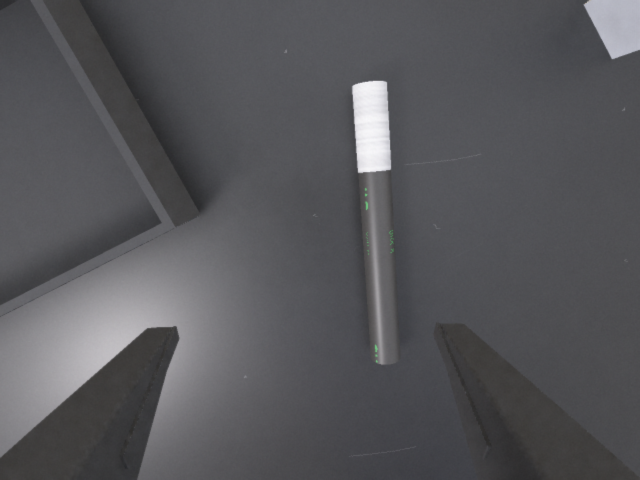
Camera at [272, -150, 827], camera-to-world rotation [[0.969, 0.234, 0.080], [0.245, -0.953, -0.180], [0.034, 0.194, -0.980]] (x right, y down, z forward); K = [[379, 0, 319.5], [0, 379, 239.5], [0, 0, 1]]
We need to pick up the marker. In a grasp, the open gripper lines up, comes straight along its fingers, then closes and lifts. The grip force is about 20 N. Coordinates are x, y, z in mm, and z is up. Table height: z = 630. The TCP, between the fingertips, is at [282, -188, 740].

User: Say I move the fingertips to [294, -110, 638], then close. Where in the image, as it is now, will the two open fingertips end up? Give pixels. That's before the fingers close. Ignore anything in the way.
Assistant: [305, 94] and [437, 95]

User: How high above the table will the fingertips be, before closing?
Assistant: 8 mm

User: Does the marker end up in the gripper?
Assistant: Yes.

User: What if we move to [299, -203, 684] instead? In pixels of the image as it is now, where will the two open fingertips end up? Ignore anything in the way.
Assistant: [261, 314] and [418, 312]
